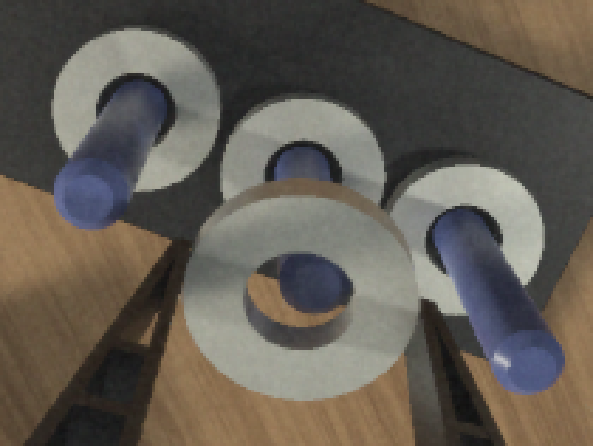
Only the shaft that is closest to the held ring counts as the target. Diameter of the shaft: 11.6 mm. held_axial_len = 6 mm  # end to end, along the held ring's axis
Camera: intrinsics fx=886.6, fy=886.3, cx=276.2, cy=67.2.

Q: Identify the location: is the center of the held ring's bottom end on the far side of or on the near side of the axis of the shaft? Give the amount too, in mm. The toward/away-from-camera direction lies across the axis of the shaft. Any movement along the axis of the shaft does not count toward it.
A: Near side, 2.4 mm
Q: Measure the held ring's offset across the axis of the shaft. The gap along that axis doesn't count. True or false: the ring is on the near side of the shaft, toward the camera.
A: True
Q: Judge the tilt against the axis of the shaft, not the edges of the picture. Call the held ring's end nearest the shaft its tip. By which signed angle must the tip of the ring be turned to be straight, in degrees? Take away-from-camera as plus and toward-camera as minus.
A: +5.9°
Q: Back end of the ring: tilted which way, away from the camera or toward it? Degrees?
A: Away from the camera, 5.9°
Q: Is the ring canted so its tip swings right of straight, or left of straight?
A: Right
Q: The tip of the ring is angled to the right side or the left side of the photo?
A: It is angled to the right side.
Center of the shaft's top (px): [316, 286]
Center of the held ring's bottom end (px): [300, 280]
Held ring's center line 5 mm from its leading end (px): [300, 299]
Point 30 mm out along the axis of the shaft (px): [329, 398]
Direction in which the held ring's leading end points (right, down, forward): [0.05, -0.32, 0.95]
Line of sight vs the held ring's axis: 32.1 degrees
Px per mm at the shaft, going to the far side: 6.0
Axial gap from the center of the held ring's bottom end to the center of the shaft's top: 2.3 mm
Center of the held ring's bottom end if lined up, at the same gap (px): [316, 293]
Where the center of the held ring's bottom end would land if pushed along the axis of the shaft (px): [300, 273]
